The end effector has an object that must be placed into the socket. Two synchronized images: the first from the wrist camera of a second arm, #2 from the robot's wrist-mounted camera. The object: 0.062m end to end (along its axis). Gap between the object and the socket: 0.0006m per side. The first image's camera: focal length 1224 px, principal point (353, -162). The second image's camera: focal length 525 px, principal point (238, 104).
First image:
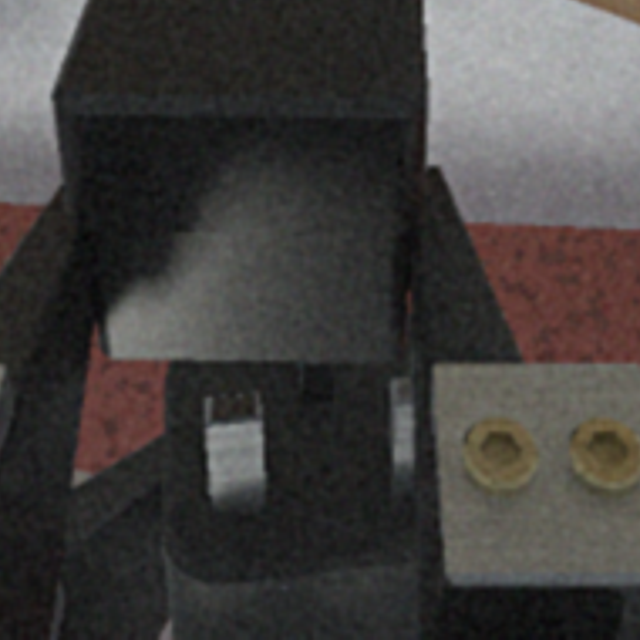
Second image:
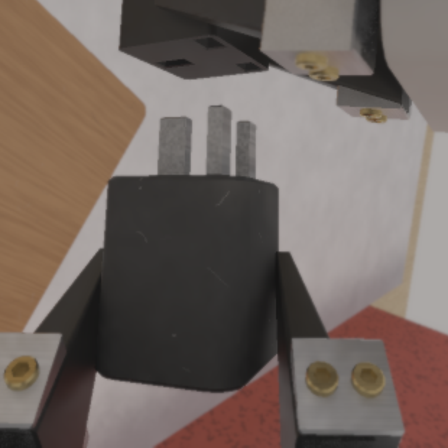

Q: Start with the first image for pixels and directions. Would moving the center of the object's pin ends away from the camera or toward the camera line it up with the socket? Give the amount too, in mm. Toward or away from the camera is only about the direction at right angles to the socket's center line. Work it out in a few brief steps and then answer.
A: The first image: leading end at (319, 332), socket at (261, 261)
The second image: leading end at (201, 116), socket at (197, 60)
Let g be the gap along the axis, d the offset away from the first image's camera, and s the offset to the right in the first image
s ≈ 6.7 mm
In the first image it looks 8.8 mm out along the axis: 0.71 g - 0.71 d + 0.02 s = 8.8
In the second image it looks 15.3 mm out along the axis: 0.96 g + 0.13 d + 0.26 s = 15.3
Solving: g = 13.9 mm, d = 1.7 mm
Answer: toward, 1.7 mm
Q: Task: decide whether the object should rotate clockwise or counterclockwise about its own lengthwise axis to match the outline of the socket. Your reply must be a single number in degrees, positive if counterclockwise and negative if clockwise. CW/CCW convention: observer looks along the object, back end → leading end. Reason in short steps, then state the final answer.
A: Across its leading end, its midline runs from (204, 343) to (431, 321)
Matched to the socket, that would run from (205, 330) to (433, 334)
So it's rolled about 8° clockwise
Answer: +8
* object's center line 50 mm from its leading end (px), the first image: (322, 585)
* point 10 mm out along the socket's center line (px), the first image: (264, 323)
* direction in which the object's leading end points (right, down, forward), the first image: [0.00, -0.90, -0.44]
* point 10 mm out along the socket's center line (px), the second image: (196, 97)
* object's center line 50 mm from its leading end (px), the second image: (194, 310)
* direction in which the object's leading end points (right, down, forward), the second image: [0.02, -0.98, 0.21]
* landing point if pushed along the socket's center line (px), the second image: (202, 67)
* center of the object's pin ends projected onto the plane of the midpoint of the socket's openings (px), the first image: (317, 248)
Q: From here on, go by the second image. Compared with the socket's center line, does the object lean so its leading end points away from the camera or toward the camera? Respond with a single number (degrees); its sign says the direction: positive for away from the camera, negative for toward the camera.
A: 0
